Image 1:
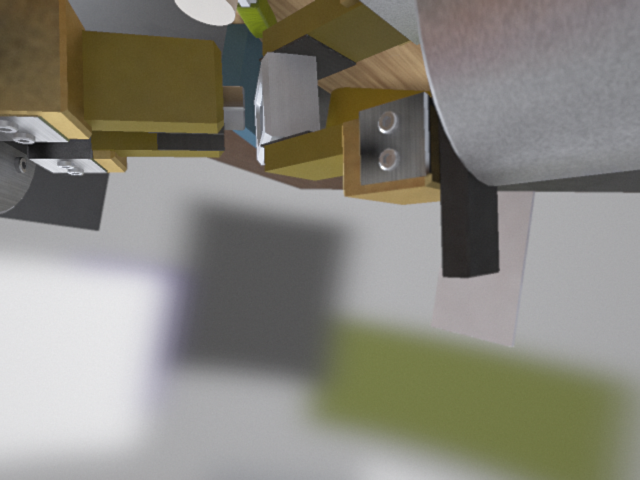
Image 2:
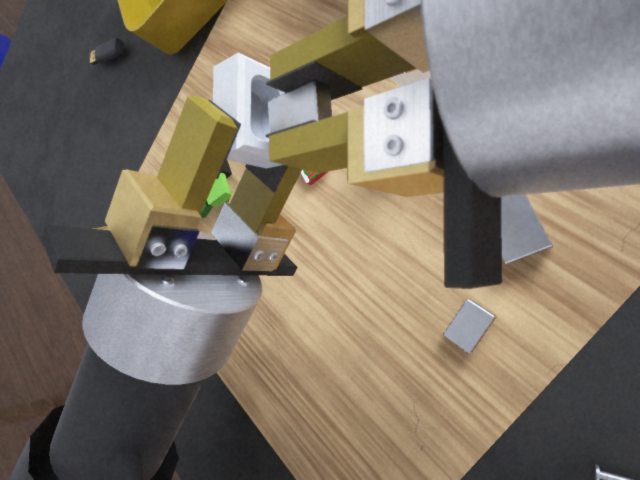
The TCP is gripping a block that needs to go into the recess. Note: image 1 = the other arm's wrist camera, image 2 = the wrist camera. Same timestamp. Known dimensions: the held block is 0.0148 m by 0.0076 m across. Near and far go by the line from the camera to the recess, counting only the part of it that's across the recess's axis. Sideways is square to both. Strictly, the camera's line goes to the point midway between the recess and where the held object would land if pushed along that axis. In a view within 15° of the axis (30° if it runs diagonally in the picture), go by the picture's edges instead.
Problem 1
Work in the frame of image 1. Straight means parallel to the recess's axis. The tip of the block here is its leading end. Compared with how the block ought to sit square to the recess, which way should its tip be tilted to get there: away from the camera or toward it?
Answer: Away from the camera
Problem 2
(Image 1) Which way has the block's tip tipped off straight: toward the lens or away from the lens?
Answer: Toward the lens, by 2°.
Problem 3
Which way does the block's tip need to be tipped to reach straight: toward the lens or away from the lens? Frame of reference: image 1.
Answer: Away from the lens, by 2°.
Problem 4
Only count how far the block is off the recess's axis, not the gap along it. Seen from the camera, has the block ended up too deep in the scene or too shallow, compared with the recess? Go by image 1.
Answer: Too shallow
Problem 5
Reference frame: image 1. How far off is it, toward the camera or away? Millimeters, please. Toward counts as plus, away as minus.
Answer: +5.8 mm
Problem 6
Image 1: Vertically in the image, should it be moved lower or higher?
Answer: Lower
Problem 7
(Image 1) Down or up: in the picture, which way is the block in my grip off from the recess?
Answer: up
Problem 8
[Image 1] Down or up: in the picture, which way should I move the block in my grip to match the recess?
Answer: down
